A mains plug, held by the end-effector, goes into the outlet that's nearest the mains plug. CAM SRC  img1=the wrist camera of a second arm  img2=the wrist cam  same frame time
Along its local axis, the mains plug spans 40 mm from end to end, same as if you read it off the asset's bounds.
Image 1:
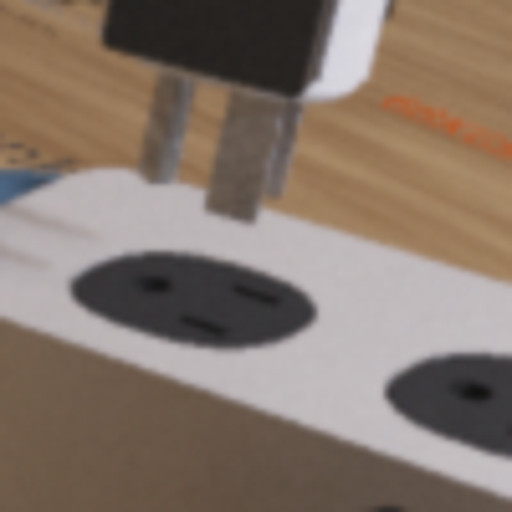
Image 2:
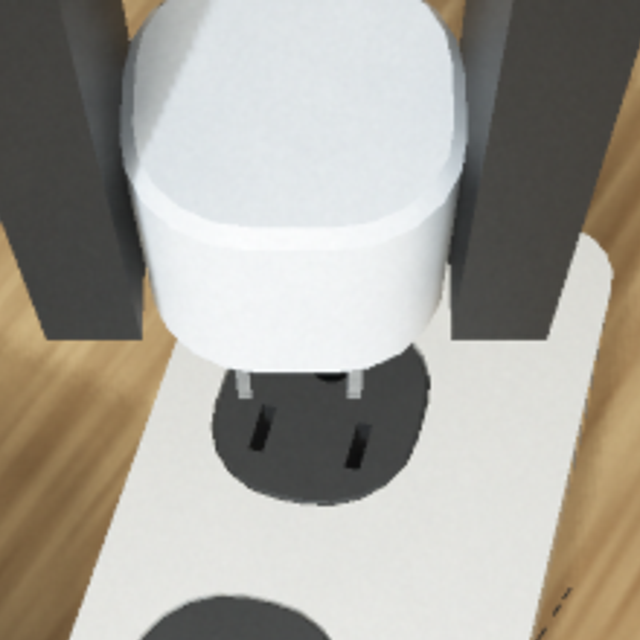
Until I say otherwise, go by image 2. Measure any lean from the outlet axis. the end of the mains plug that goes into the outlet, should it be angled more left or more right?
right
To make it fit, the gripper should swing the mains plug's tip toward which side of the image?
Right
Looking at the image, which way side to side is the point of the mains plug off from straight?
Left
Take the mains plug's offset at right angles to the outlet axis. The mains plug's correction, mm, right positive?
1 mm
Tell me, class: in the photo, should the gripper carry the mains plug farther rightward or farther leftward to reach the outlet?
It should carry it farther rightward.
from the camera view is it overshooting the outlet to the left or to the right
to the left
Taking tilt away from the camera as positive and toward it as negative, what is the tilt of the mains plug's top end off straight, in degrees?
-5°
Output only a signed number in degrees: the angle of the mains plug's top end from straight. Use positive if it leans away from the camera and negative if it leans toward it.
-5
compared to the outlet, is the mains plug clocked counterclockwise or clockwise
counterclockwise
